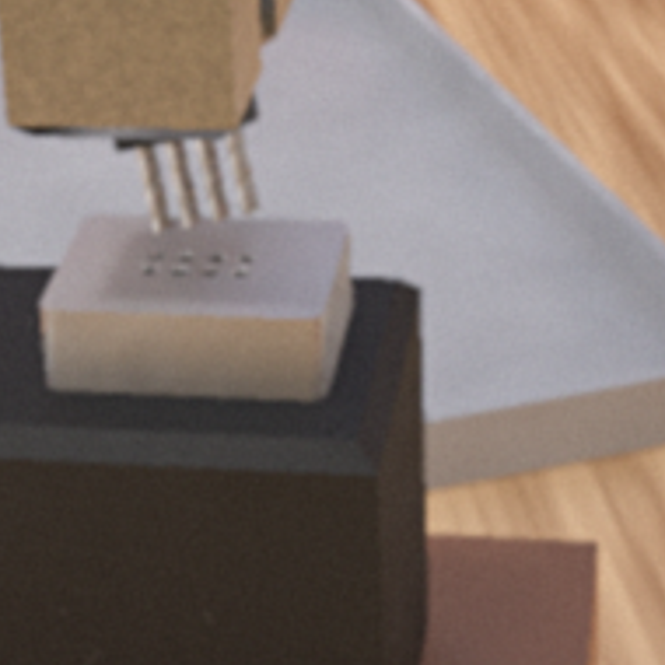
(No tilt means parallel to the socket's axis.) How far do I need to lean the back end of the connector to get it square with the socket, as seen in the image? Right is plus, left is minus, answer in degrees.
9°
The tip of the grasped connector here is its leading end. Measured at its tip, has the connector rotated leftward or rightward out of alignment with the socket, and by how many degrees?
Rightward, 9°
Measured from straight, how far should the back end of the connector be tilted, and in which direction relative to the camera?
20°, toward the camera
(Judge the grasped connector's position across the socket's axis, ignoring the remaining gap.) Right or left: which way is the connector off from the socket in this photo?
It's off to the right.
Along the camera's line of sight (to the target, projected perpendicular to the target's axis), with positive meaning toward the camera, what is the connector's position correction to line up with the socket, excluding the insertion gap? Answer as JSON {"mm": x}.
{"mm": 4.8}
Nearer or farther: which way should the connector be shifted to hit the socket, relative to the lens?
Nearer
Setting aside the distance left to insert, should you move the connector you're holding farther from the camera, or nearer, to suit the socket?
Nearer
